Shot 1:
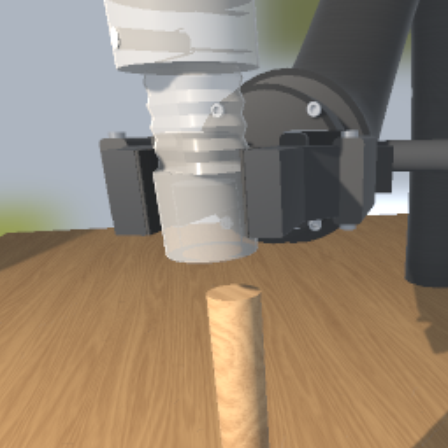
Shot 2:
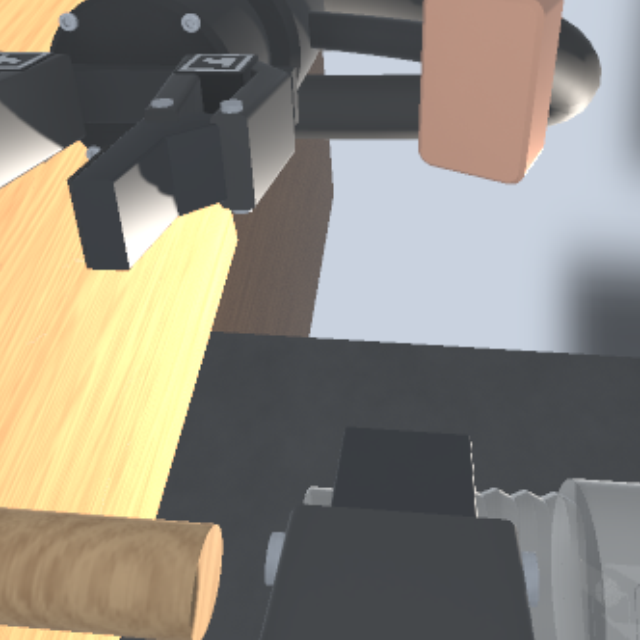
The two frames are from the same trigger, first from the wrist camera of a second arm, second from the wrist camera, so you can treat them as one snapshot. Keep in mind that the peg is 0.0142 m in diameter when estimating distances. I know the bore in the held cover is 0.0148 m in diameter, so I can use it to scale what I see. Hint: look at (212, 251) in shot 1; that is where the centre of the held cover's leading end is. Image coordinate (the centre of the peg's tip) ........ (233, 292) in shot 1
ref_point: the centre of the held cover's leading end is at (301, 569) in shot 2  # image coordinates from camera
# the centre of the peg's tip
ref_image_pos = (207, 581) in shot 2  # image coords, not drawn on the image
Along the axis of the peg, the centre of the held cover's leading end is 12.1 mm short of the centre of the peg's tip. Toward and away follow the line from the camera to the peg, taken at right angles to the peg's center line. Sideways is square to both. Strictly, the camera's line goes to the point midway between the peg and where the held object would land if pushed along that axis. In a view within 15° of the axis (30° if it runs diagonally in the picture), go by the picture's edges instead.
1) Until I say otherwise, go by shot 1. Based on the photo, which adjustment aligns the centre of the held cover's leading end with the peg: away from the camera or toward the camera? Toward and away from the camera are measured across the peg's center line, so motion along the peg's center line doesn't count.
away
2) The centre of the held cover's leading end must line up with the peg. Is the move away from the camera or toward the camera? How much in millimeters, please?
away, 4.0 mm
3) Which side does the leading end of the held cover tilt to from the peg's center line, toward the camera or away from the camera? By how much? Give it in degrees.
away, 1.0°
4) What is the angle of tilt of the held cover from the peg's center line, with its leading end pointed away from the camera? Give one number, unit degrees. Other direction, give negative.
+1.0
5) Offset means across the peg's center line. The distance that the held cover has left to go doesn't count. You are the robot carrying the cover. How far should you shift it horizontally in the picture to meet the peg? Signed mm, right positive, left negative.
+4.3 mm
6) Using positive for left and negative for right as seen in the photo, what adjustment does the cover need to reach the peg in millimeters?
-4.3 mm
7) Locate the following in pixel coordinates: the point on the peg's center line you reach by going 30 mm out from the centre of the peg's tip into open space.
(224, 173)
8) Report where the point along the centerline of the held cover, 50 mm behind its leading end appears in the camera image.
(182, 11)
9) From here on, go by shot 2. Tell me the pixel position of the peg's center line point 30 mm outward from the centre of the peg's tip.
(424, 599)
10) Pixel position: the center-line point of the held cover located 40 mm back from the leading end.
(577, 590)
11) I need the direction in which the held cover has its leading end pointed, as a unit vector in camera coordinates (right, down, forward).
[-1.00, -0.06, 0.03]
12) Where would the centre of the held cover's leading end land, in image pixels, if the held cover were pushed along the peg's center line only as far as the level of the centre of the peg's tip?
(219, 562)
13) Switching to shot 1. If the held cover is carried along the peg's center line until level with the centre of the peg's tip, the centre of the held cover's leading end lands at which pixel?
(217, 298)
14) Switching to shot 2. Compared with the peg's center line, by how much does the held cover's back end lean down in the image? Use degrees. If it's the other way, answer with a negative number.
-0.4
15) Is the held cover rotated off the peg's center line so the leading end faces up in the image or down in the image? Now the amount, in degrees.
down, 0.4°
